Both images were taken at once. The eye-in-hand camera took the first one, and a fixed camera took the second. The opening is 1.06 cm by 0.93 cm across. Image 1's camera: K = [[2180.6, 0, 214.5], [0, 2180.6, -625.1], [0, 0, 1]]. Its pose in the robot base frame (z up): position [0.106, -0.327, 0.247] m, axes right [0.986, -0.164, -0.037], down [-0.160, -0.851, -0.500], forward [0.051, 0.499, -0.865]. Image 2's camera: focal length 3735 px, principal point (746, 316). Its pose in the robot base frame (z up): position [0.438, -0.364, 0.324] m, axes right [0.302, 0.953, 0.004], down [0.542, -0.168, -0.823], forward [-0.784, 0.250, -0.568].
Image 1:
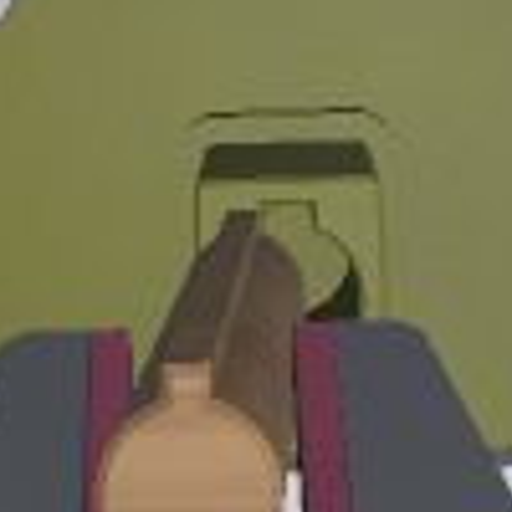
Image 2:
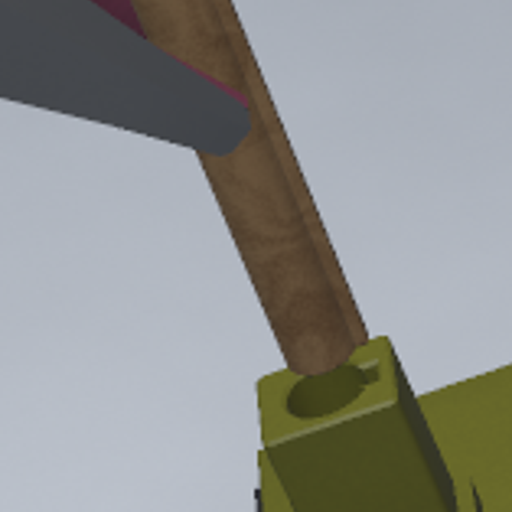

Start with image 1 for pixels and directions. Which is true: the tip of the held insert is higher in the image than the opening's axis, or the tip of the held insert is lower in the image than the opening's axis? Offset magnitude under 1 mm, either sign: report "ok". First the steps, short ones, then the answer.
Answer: Leading end at (245, 293), opening at (291, 298)
Gap along the axis ≈ 2.1 mm
Pushed straight in, it lands at (246, 288)
Its miss has a component of 10.6 px up in the image
Scale that way ≈ 15.61 px/mm
Offset = 10.6 / 15.61 = 0.7 mm
So: ok
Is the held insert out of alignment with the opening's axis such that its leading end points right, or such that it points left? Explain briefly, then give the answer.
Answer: Leading end at (245, 293)
50 mm back along its center line: (198, 466)
If it were straight, that would be at (229, 493)
The difference has a component of 31.1 px left
At about 22.01 px/mm, that's 31.1 / 22.01 = 1.4 mm
Its rear end leans asin(1.4 / 50) = 2° that way, so its leading end points right
So: right
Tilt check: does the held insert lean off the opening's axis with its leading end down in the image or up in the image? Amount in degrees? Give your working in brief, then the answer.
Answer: Leading end at (245, 293)
50 mm back along its center line: (198, 466)
If it were straight, that would be at (229, 493)
The difference has a component of 27.0 px up in the image
At about 23.98 px/mm, that's 27.0 / 23.98 = 1.1 mm
Its rear end leans asin(1.1 / 50) = 1° that way, so its leading end points down in the image
So: 1 degree down
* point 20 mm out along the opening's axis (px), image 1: (293, 360)
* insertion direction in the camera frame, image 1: [0.03, 0.23, 0.97]
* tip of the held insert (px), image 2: (323, 355)
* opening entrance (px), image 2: (325, 388)
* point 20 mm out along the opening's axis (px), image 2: (259, 246)
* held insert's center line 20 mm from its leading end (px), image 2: (261, 209)
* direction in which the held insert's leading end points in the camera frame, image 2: [0.26, 0.78, 0.56]
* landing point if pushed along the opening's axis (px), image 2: (329, 369)
